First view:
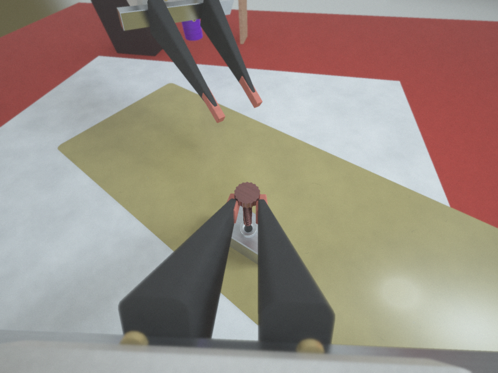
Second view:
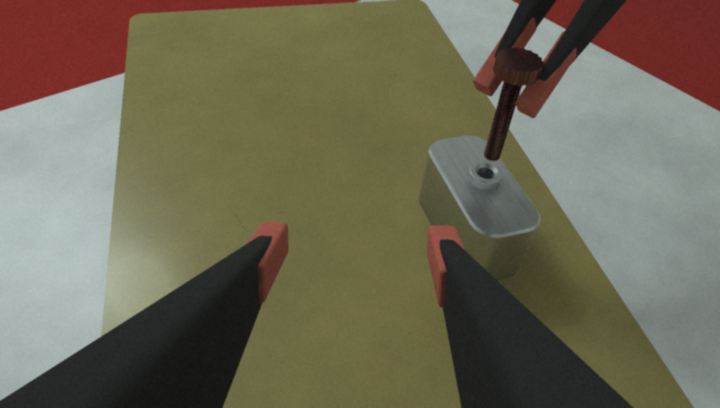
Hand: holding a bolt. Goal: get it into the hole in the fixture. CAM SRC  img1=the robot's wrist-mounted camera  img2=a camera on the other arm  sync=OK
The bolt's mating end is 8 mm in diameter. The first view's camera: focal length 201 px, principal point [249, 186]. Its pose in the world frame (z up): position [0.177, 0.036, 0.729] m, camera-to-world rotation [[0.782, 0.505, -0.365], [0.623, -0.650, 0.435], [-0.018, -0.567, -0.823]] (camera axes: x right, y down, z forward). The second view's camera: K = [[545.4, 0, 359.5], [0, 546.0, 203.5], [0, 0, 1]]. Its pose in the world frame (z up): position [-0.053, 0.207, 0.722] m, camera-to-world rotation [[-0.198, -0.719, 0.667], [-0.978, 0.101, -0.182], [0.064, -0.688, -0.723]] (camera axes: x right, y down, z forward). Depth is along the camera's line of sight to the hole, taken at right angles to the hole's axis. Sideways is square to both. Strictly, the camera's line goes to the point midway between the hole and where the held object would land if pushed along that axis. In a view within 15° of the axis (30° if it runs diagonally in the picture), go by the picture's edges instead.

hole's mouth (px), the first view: [248, 227]
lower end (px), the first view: [247, 222]
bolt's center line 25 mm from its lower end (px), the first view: [247, 210]
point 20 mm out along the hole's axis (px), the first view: [247, 218]
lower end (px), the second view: [491, 156]
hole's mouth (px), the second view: [486, 171]
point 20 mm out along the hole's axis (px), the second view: [496, 139]
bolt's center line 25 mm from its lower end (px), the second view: [504, 113]
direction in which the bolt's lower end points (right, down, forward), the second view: [-0.05, 0.69, 0.72]
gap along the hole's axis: 10 mm
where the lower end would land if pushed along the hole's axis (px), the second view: [486, 172]
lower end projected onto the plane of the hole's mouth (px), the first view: [247, 226]
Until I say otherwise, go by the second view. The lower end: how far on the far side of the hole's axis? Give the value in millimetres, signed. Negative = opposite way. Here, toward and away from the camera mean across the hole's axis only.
-1
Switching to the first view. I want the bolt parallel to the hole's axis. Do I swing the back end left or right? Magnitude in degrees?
1° left
